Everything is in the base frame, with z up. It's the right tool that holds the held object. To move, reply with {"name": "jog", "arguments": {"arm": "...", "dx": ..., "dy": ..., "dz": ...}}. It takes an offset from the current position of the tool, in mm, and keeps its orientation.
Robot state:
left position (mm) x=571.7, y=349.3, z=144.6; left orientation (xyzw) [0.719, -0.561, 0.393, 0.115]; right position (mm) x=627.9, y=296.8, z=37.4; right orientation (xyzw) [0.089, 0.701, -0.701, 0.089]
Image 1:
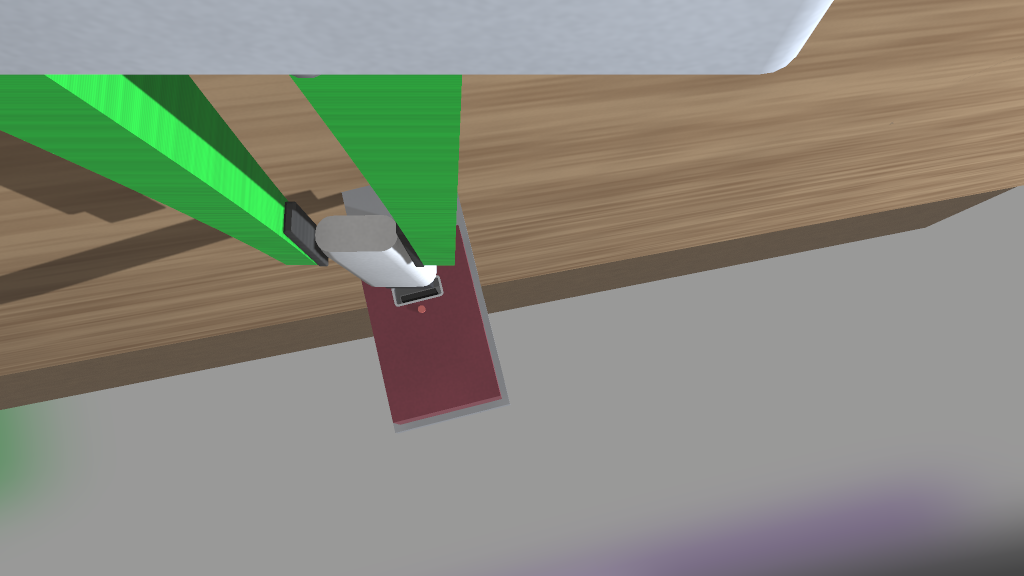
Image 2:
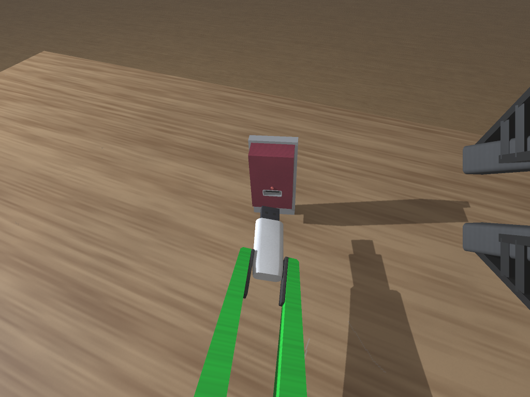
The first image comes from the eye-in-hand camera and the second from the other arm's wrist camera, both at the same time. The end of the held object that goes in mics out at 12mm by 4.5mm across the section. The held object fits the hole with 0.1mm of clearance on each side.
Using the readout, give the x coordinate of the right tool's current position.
627.9
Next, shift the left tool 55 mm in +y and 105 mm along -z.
{"name": "jog", "arguments": {"arm": "left", "dx": 0.0, "dy": 55.0, "dz": -105.0}}
